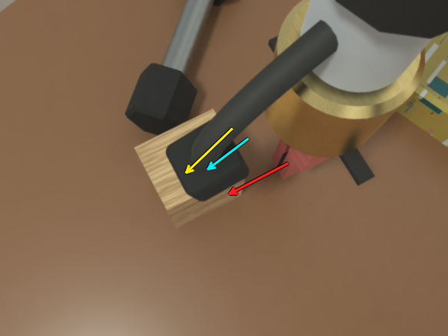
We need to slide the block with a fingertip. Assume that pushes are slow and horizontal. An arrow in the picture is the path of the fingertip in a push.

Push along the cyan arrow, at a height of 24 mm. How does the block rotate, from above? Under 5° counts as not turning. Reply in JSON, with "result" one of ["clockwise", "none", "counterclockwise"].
{"result": "none"}
